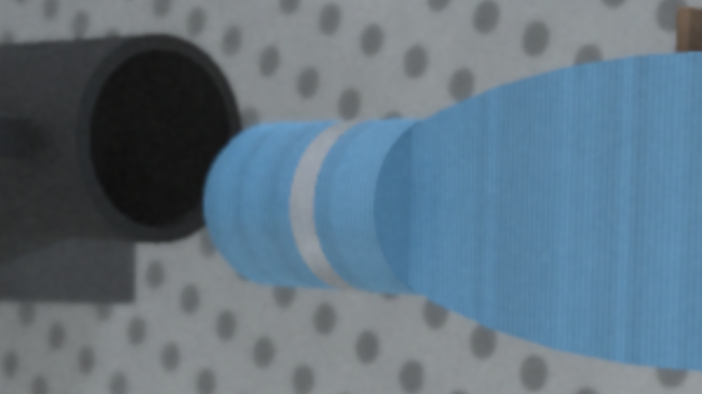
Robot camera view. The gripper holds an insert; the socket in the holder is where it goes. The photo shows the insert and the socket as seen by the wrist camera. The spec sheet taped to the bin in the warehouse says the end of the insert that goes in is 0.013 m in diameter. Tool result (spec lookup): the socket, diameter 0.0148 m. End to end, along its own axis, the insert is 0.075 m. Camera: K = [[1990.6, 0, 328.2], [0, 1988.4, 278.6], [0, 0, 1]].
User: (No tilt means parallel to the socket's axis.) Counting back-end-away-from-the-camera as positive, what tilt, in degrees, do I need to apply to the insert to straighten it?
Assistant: 2 degrees

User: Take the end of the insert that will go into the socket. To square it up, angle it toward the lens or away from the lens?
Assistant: Toward the lens

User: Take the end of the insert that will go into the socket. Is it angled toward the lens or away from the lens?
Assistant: Away from the lens

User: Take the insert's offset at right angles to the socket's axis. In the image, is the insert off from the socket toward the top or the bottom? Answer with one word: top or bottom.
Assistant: bottom

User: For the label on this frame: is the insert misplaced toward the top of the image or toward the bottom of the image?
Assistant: Bottom

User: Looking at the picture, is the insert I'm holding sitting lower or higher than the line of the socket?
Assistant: lower

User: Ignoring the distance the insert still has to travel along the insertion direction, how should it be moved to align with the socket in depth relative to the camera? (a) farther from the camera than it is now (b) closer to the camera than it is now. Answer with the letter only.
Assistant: b
